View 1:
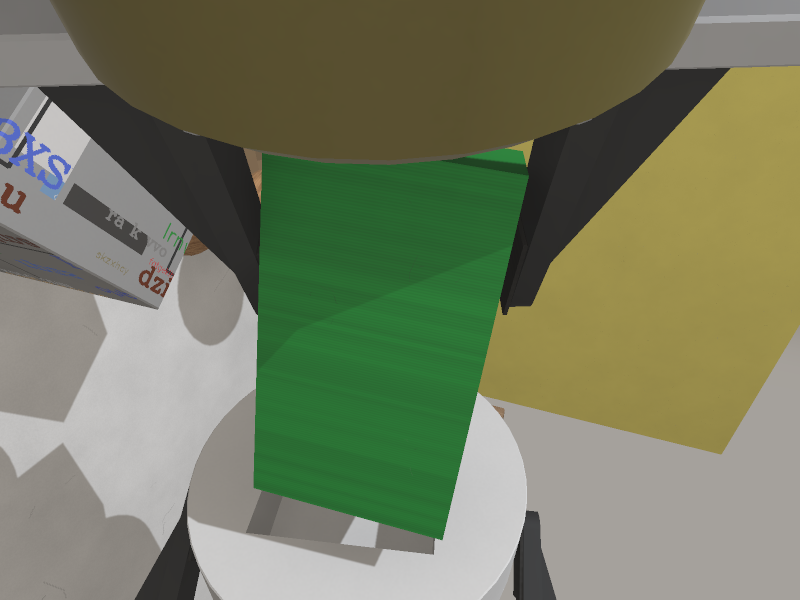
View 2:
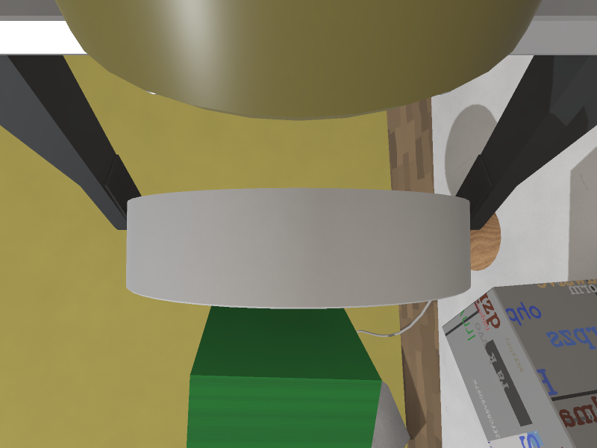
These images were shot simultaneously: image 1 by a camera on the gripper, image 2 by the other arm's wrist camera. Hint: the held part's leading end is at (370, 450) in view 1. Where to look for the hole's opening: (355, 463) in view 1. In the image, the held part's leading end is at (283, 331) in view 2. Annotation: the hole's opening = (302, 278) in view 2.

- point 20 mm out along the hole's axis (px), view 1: (352, 413)
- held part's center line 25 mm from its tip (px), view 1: (383, 364)
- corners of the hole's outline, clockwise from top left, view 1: (298, 395), (441, 408), (434, 554), (245, 532)
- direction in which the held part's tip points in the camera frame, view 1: [-0.14, 0.91, 0.39]
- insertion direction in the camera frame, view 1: [-0.01, 0.82, 0.58]
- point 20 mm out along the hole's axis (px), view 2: (302, 347)
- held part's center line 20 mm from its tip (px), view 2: (276, 396)
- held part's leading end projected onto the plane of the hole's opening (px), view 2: (283, 280)
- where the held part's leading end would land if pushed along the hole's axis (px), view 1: (372, 483)
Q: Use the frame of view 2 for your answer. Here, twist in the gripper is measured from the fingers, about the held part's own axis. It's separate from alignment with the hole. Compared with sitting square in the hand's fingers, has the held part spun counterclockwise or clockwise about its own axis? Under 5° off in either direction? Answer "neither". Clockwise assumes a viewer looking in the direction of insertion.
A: clockwise
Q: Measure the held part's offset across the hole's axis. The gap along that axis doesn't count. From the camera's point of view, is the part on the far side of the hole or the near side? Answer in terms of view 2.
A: The near side
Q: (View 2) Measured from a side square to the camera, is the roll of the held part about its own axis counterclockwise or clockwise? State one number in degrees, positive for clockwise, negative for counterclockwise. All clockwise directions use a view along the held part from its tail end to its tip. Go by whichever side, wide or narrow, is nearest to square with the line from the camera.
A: 6
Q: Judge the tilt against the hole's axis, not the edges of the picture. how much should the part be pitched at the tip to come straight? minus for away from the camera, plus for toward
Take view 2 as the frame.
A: -13°
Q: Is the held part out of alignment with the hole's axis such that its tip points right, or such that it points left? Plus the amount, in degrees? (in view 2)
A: 6° right
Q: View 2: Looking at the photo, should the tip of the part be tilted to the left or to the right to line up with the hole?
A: To the left.
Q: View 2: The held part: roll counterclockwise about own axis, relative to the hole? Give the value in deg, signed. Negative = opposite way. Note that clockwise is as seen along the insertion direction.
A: -7
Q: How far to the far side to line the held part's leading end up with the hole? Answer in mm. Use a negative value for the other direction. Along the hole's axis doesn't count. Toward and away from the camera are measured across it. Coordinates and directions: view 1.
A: 6.7
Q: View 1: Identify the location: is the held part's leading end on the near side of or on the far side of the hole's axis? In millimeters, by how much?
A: 6.7 mm to the near side
